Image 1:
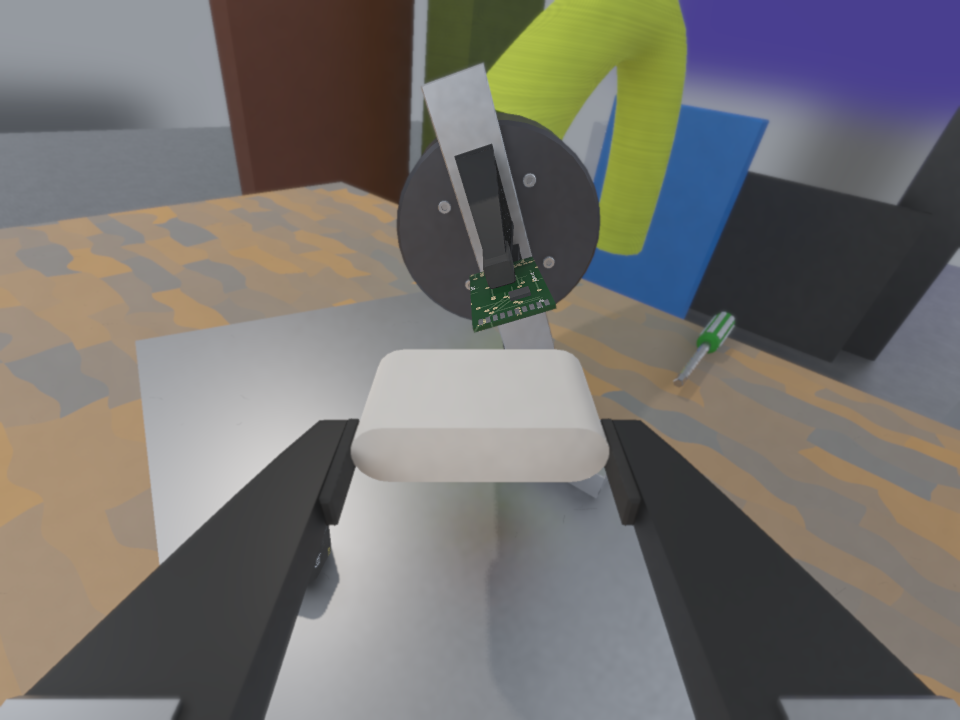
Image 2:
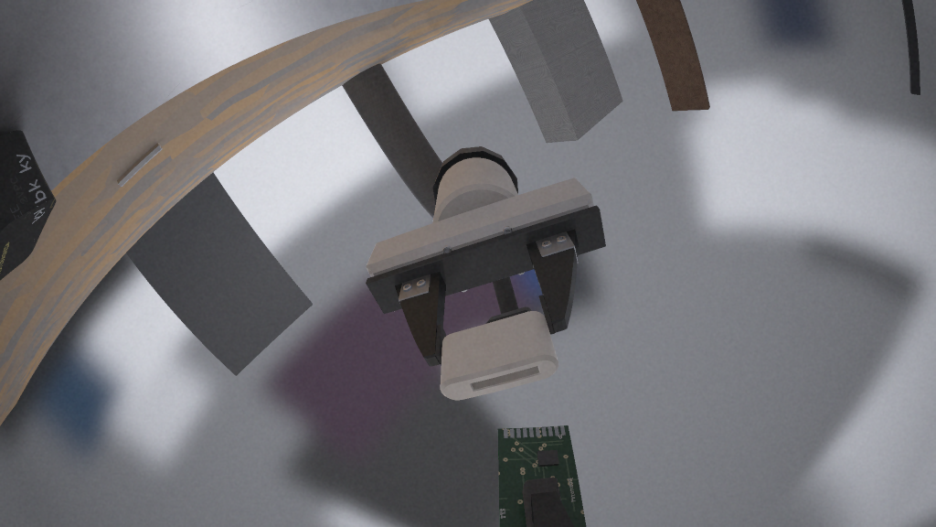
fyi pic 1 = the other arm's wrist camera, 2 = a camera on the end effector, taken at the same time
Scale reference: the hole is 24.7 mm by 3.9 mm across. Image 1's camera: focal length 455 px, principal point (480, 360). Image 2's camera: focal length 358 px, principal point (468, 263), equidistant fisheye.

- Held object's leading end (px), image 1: (514, 318)
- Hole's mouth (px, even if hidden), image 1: (491, 373)
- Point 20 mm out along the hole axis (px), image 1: (489, 329)
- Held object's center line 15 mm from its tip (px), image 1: (509, 297)
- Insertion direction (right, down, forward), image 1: [0.00, 0.54, -0.84]
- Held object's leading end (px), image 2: (533, 428)
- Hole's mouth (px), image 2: (505, 379)
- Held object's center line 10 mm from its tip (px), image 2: (535, 454)
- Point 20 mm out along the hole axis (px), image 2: (511, 425)
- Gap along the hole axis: 21.9 mm
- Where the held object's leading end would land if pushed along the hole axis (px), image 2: (524, 378)
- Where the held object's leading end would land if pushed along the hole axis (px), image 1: (520, 365)
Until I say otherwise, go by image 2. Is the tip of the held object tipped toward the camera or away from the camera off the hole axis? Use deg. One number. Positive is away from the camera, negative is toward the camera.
4
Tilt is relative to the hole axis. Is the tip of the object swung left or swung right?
It's swung right.
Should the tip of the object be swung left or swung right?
It should be swung left.
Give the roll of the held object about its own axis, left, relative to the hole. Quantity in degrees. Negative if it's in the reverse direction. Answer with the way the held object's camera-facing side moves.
-17
